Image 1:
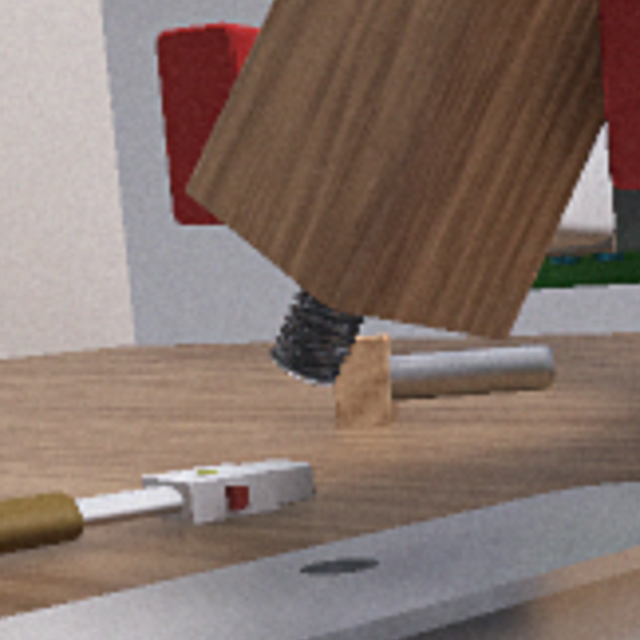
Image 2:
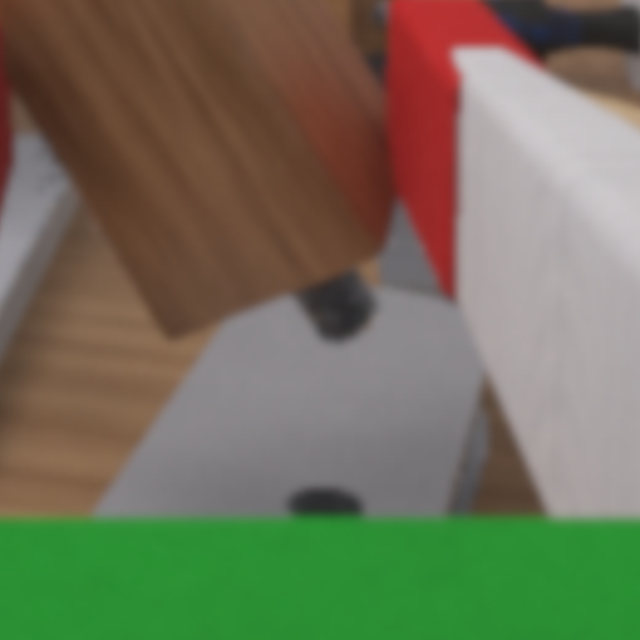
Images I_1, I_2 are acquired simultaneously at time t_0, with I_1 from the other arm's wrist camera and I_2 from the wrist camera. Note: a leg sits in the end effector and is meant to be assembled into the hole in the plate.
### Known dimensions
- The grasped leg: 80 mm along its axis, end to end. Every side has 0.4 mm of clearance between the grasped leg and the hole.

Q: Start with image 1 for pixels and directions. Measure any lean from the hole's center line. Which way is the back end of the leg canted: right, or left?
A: It's canted right.
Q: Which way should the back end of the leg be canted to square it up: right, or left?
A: It should be canted left.
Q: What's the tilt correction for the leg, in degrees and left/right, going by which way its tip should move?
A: 28° right
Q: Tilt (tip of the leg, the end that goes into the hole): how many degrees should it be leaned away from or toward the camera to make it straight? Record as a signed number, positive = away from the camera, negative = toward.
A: -16°
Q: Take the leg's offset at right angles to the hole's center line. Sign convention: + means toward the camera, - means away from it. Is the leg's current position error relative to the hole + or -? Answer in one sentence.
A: The error is -.
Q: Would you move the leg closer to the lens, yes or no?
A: Yes
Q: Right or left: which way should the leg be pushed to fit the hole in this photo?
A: It should be pushed to the right.
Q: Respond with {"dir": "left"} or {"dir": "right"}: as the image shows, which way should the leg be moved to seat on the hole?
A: {"dir": "right"}
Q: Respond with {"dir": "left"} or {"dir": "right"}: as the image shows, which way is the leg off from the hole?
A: {"dir": "left"}
